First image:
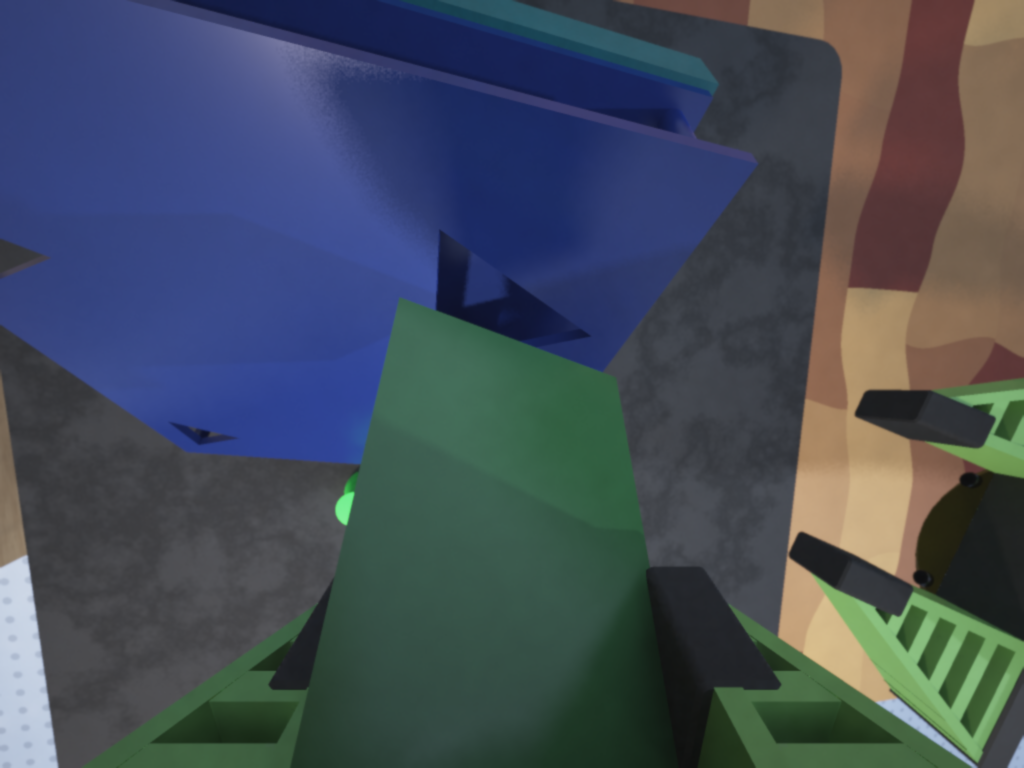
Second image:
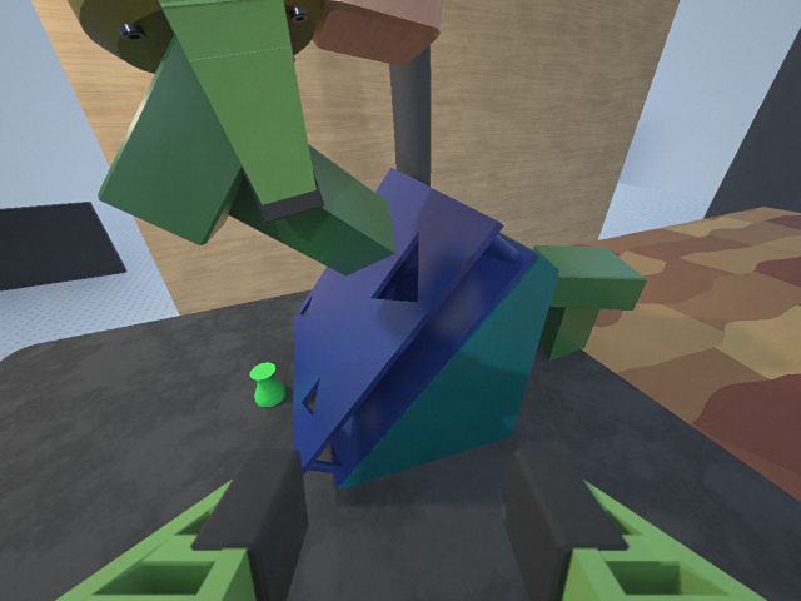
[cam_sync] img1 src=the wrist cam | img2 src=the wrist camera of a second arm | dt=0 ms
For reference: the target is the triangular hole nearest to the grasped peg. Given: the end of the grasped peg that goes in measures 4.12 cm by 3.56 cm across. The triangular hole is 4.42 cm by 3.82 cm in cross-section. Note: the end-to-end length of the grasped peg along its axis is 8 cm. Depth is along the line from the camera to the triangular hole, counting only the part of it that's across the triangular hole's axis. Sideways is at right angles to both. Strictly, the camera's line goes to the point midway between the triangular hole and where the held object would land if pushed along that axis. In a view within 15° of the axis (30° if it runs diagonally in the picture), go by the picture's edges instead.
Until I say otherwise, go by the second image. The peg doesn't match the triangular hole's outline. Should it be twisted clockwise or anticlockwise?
clockwise
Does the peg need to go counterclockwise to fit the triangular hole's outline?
No
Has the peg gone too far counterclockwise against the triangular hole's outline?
Yes
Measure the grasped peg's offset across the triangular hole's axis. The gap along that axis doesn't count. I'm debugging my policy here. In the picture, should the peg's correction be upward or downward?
Downward
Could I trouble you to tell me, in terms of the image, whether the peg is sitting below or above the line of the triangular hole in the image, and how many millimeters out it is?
Above, 6.9 mm
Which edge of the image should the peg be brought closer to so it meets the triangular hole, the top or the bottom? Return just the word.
bottom
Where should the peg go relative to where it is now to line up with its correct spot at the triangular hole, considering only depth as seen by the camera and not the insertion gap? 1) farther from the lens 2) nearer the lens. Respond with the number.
1
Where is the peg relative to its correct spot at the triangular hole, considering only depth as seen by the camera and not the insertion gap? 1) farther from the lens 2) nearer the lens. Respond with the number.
2
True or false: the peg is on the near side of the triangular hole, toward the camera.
True
